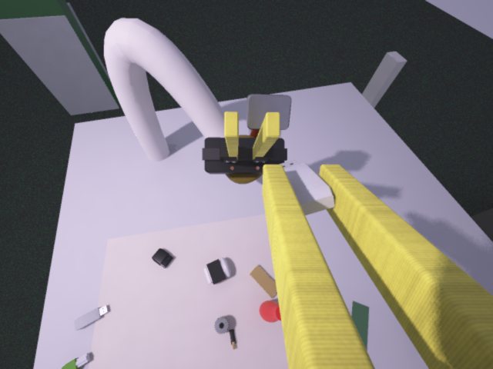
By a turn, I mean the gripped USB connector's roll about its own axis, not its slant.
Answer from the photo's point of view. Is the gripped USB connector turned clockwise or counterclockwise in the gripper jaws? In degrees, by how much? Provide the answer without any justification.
17° counterclockwise
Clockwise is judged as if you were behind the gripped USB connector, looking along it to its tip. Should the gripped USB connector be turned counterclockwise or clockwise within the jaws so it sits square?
clockwise
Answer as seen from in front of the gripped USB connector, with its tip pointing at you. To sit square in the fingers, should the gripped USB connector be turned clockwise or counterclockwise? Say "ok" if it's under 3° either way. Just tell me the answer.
counterclockwise
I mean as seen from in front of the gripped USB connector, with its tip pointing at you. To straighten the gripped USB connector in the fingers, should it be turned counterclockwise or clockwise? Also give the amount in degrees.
17° counterclockwise
